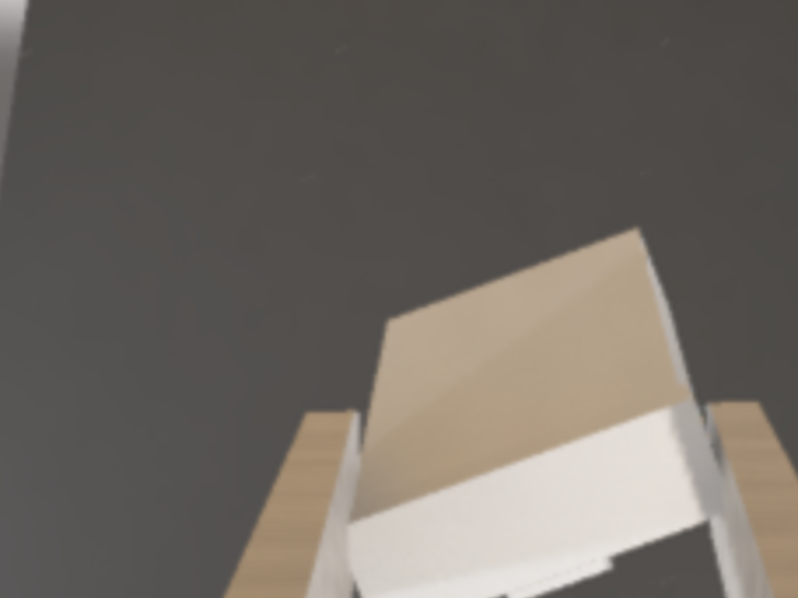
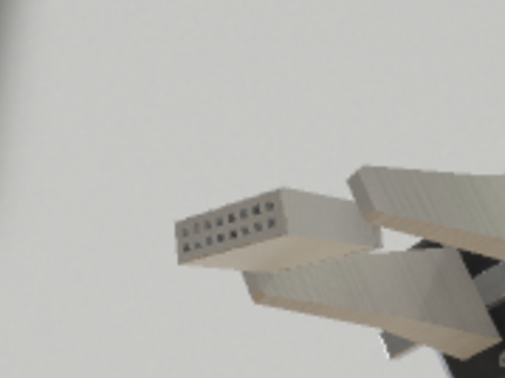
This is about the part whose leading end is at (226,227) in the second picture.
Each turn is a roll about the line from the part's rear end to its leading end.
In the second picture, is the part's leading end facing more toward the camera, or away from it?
toward

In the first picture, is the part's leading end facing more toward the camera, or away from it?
away

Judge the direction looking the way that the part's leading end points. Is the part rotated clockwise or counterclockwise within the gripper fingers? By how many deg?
counterclockwise, 19 degrees

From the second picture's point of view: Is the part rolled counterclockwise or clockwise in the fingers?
clockwise
